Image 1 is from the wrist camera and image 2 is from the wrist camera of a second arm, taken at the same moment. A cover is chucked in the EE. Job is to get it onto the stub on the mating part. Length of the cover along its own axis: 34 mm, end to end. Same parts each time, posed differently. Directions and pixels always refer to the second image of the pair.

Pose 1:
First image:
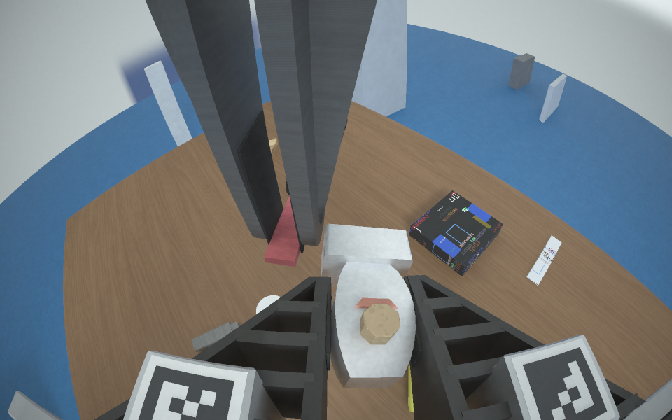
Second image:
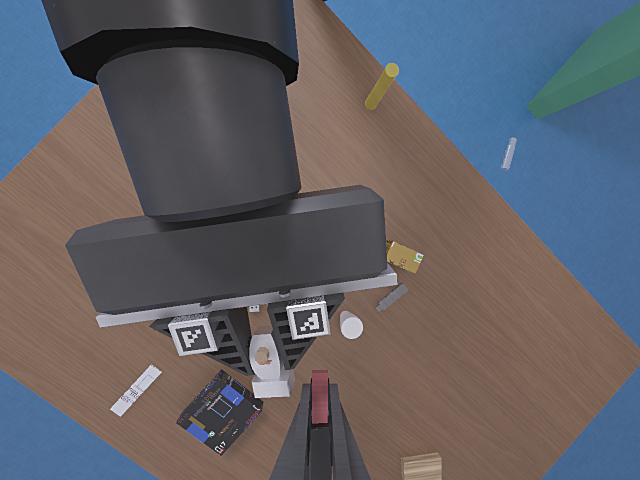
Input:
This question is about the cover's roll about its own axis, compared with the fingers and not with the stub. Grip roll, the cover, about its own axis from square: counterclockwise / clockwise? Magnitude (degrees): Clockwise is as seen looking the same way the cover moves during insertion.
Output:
7.1° clockwise

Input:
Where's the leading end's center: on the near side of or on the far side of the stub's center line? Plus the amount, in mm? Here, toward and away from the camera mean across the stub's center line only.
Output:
14 mm to the near side

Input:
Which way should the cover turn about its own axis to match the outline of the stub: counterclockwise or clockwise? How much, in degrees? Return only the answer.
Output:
7.1° counterclockwise
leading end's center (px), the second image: (275, 388)
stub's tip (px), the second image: (320, 371)
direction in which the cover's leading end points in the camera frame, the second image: [0.14, 0.98, 0.17]

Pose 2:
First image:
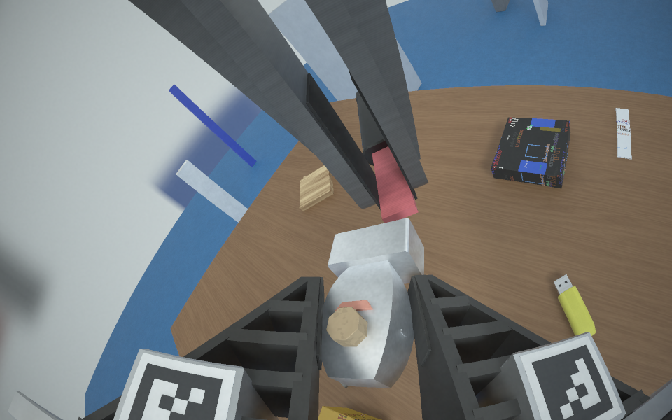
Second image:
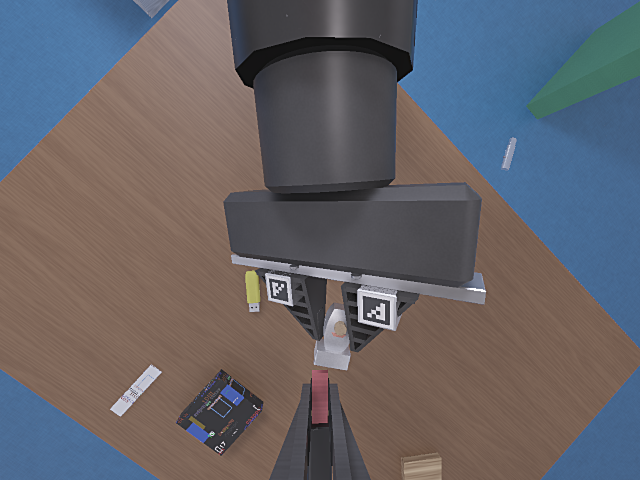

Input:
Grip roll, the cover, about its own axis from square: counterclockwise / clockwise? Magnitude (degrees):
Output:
29.9° counterclockwise

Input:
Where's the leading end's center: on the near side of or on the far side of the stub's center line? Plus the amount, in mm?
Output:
3 mm to the near side

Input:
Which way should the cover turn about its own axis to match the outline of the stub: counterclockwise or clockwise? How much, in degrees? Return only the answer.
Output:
0.9° counterclockwise

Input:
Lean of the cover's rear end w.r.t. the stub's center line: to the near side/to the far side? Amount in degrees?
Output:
0.8° to the far side
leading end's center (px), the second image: (329, 360)
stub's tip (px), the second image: (320, 371)
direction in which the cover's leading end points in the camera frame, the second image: [-0.20, 0.97, 0.16]

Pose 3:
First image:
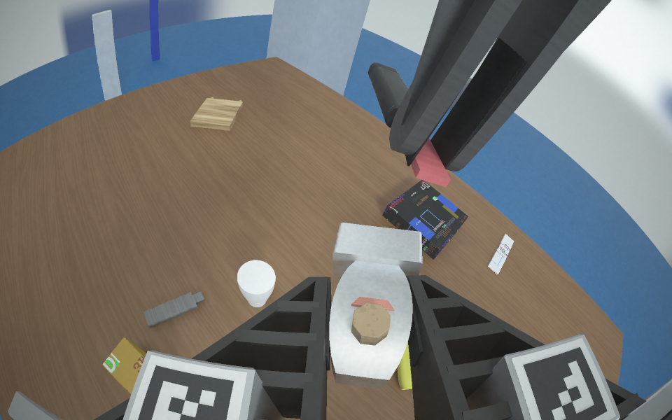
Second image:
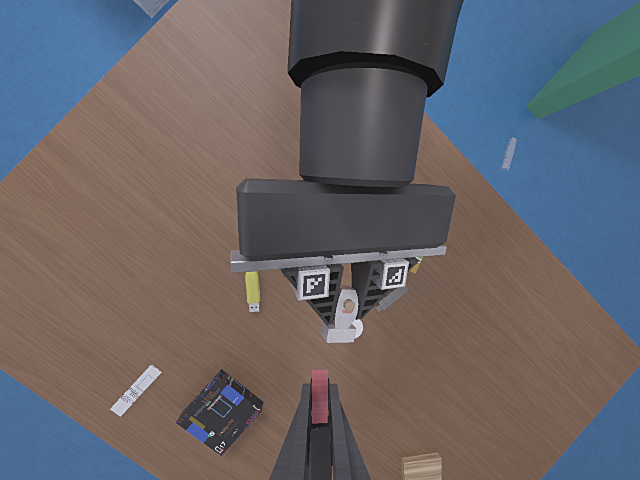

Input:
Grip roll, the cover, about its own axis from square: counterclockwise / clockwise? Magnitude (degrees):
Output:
0.1° counterclockwise

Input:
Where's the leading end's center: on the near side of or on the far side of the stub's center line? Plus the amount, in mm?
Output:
15 mm to the far side

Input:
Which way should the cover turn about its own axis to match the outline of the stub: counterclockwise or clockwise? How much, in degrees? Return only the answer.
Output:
17.5° clockwise

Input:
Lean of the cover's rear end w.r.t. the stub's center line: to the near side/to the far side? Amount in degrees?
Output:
4.6° to the far side
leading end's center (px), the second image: (336, 337)
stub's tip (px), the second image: (320, 371)
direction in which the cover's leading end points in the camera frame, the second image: [-0.16, 0.98, 0.09]

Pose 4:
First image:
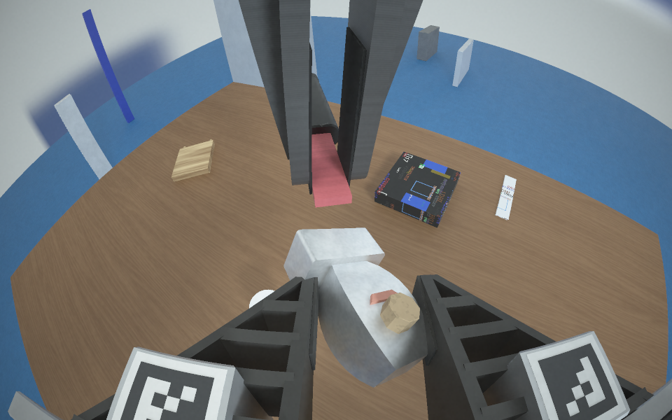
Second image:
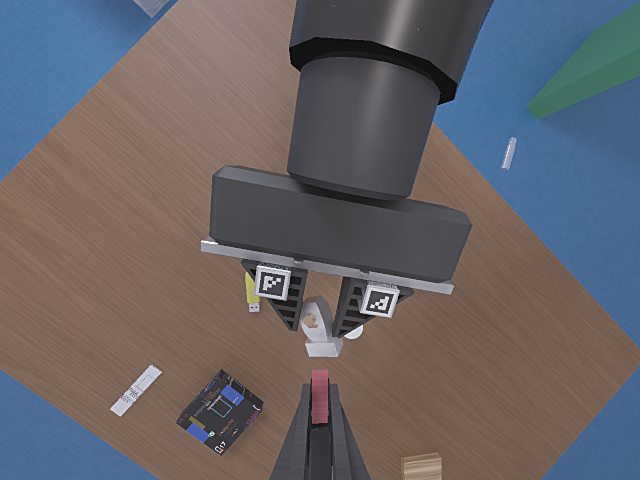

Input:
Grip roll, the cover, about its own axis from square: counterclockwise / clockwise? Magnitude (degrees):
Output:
24.0° clockwise

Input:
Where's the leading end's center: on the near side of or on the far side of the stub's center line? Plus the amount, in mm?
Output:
5 mm to the far side

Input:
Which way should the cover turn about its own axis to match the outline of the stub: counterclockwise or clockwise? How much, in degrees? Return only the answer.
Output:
23.7° counterclockwise

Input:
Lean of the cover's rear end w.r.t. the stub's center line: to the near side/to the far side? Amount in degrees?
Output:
0.1° to the far side
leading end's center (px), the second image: (326, 350)
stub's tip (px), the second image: (320, 371)
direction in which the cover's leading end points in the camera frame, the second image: [0.27, 0.95, 0.15]
